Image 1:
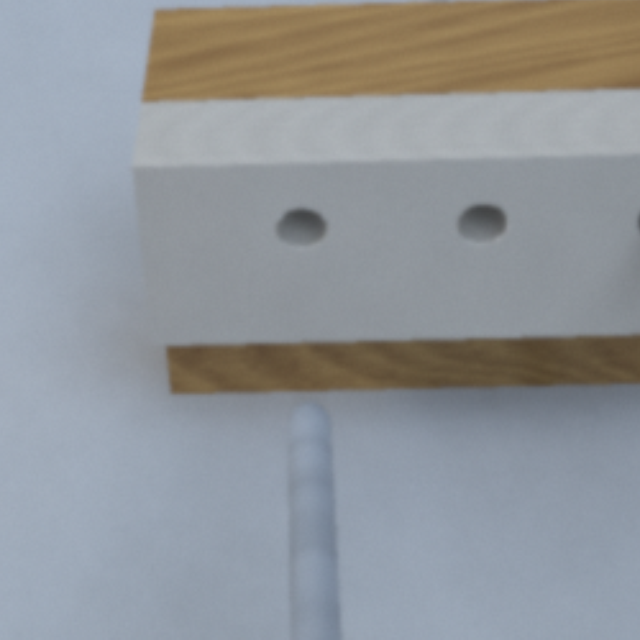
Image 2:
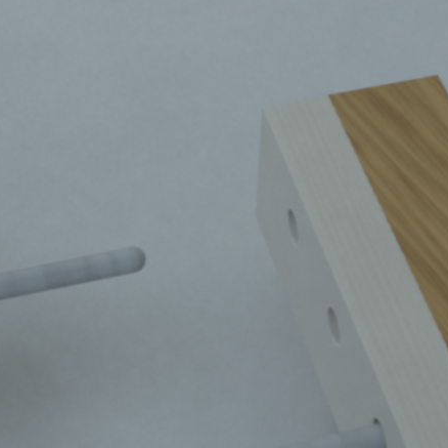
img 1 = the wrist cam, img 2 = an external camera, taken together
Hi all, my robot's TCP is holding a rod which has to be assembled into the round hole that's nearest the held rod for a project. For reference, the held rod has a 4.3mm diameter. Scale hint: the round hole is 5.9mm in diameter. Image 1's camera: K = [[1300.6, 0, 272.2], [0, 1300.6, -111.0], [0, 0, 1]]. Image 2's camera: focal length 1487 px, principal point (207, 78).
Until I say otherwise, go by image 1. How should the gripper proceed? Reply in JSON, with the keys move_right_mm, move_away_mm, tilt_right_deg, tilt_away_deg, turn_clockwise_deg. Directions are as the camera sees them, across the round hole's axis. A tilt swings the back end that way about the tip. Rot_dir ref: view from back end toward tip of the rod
{"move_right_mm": -0.2, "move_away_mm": 0.1, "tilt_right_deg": 0, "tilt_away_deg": 0, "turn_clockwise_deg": 0}
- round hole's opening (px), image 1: (301, 229)
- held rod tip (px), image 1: (308, 407)
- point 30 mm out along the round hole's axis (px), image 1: (307, 449)
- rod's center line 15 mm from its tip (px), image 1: (313, 546)
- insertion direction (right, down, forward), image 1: [0.00, -0.47, 0.88]
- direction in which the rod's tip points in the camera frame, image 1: [0.00, -0.47, 0.88]
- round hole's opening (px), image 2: (292, 227)
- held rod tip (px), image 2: (145, 257)
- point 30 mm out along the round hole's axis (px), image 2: (116, 262)
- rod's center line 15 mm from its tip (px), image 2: (54, 275)
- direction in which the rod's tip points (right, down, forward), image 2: [0.96, -0.17, 0.21]
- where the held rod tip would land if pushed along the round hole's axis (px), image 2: (293, 227)
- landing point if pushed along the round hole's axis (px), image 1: (303, 228)
